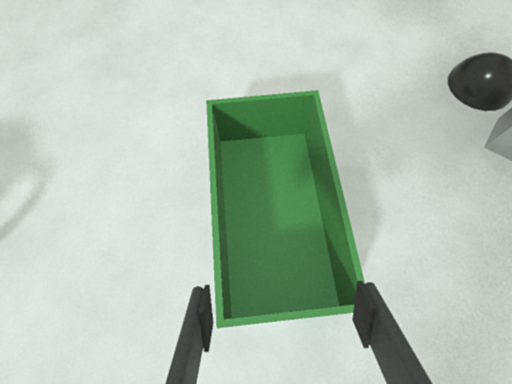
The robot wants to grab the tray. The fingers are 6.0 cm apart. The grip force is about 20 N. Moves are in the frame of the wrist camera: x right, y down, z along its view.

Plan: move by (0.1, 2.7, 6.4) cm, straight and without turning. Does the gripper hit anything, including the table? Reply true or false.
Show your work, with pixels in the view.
Path of the gripper's tip: (283, 302) to (275, 306)
Height above the table: 9.1 cm to 2.2 cm
After 3.1 cm, a finger hits the tray at (221, 320).
Answer: true

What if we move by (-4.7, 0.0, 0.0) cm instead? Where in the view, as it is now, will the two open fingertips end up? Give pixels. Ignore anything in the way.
(101, 303) and (243, 300)

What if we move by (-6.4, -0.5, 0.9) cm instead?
(73, 286) and (205, 282)

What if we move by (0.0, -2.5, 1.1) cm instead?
(215, 239) and (346, 236)
